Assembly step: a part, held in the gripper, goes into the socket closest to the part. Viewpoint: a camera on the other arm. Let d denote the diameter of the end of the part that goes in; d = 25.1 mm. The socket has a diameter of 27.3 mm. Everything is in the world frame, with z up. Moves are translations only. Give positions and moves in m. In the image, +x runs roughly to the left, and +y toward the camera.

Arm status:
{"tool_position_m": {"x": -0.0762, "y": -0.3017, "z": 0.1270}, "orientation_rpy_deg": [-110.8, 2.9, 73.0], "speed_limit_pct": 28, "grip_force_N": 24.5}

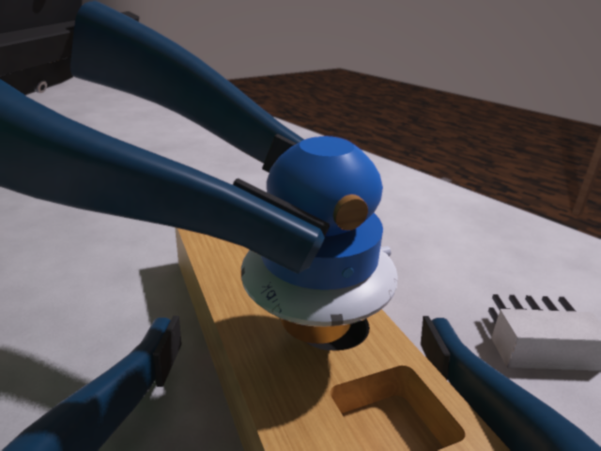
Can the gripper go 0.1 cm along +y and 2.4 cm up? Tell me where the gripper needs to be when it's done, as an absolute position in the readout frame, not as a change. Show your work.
Now at {"x": -0.0762, "y": -0.3017, "z": 0.1270}
Move by {"x": 0.0000, "y": 0.0010, "z": 0.0240}
x: -0.0762 + 0.0000 = -0.0762
y: -0.3017 + 0.0010 = -0.3007
z: 0.1270 + 0.0240 = 0.1510
Answer: {"x": -0.0762, "y": -0.3007, "z": 0.1510}
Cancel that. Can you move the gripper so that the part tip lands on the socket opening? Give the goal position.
{"x": -0.0835, "y": -0.3107, "z": 0.1174}
